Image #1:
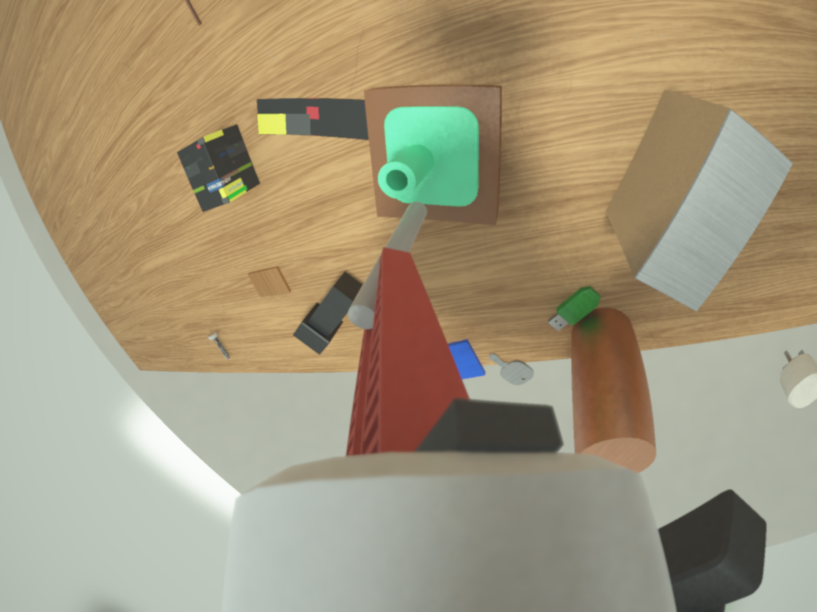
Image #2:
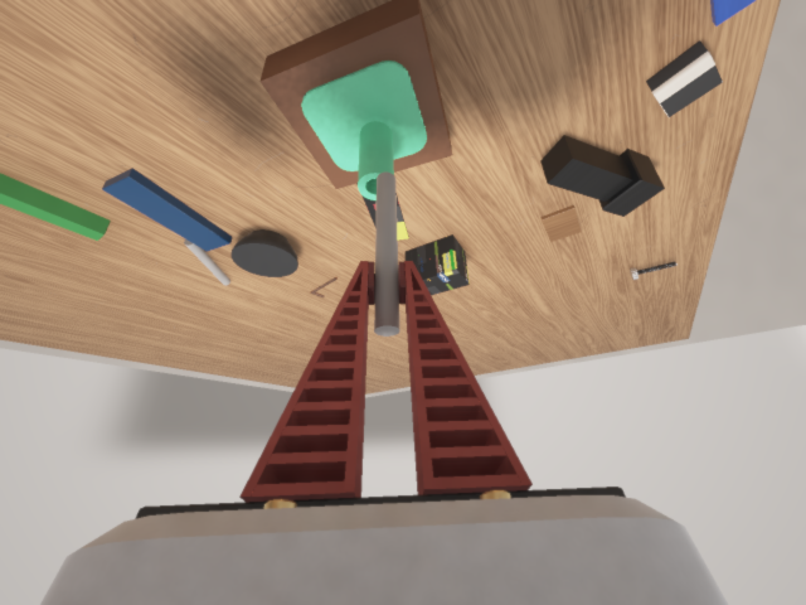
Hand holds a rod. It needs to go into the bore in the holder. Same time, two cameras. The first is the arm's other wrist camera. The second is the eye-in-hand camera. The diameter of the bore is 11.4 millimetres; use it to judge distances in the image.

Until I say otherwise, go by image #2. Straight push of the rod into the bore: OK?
No. Tilt the rod's rear end 4° away from the camera, pivoting on its tip. Shift the rod 0.51 cm left and 1.63 cm away from the camera. Then guide it straight in.

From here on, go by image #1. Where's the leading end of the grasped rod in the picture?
[417, 210]

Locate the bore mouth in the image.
[396, 180]

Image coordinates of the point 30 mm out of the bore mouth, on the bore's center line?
[374, 202]

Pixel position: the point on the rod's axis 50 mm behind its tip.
[388, 266]

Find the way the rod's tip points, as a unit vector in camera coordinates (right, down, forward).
[0.23, -0.62, 0.75]

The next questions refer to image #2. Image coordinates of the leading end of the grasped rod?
[386, 180]

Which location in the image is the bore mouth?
[376, 187]

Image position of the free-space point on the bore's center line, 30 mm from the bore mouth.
[375, 232]

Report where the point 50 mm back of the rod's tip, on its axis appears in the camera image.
[386, 266]

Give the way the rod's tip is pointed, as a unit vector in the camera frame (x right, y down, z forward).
[-0.03, -0.87, 0.48]

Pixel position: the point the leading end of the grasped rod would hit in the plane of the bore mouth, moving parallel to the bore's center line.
[385, 162]

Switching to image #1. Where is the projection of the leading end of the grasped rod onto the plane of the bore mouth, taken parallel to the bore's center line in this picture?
[423, 201]

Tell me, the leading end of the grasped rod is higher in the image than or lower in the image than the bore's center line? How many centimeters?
lower, 0.99 cm

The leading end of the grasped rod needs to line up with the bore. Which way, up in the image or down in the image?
up
